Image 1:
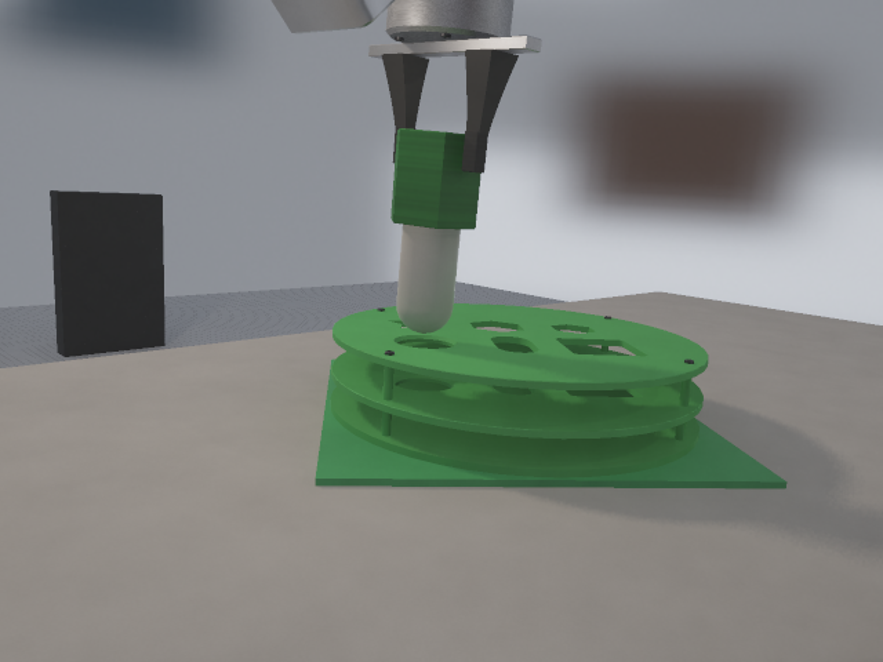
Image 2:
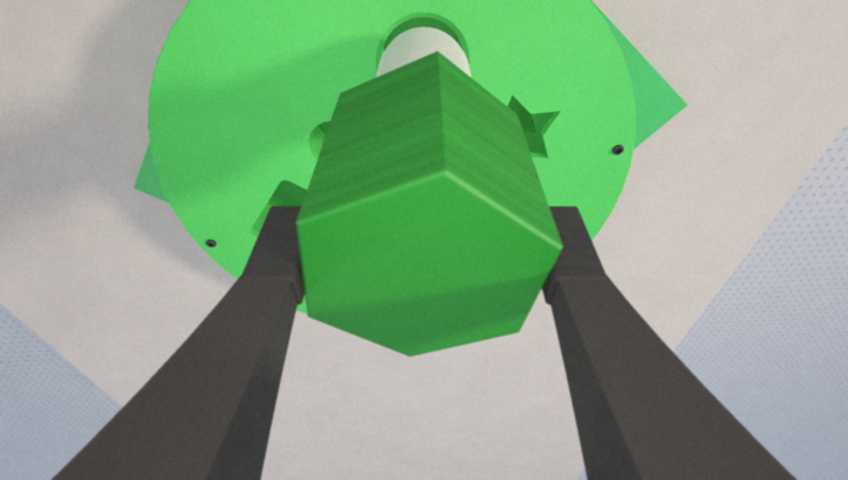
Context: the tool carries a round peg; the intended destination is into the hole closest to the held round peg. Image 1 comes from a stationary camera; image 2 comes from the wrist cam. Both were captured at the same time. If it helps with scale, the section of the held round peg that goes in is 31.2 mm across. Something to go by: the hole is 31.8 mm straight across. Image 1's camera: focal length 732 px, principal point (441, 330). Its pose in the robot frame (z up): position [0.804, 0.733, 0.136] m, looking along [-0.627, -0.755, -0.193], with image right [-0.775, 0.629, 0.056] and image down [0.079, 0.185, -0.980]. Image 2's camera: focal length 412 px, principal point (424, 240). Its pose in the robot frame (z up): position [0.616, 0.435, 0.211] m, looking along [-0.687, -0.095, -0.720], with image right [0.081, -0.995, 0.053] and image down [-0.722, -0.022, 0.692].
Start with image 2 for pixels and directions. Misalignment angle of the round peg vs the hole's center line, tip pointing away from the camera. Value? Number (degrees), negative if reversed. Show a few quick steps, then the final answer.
If it were straight, the round peg would be seen about 21° from end-on
It's seen about 20° from end-on
Its rear end leans 21 - 20 = 1° towards the camera, so its tip points away from the camera
So: 1
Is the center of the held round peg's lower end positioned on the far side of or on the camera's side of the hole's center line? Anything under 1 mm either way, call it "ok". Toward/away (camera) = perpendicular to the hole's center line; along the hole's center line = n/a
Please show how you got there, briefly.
Image 2: tip at (423, 61), hole at (422, 64)
Image 1: tip at (422, 332), hole at (426, 341)
Let g be the gap along the axis, d the offset away from image 2's camera, and s the offset to the right in image 2
s ≈ 0.5 mm
In image 2 it looks -0.7 mm out along the axis: 0.36 g + 0.93 d = -0.7
In image 1 it looks 5.0 mm out along the axis: 0.98 g + 0.16 d + 0.13 s = 5.0
Solving: g = 5.5 mm, d = -2.9 mm
So: Camera's side
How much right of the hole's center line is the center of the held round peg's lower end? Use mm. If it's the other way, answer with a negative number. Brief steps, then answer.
Tip at (423, 61), hole at (422, 64)
Gap along the axis ≈ 5.6 mm
Pushed straight in, it lands at (423, 56)
Its miss has a component of 1.3 px right
Scale that way ≈ 2.65 px/mm
Offset = 1.3 / 2.65 = 0.5 mm
So: 0.5
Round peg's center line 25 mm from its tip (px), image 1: (426, 287)
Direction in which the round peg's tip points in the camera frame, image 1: [-0.09, 0.97, 0.23]
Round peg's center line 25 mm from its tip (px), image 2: (423, 91)
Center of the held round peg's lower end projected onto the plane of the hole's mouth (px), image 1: (421, 342)
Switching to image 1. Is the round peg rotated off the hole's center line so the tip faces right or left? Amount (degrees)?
Left, 2°
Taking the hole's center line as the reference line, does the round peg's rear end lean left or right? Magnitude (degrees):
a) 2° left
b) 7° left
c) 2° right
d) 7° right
c
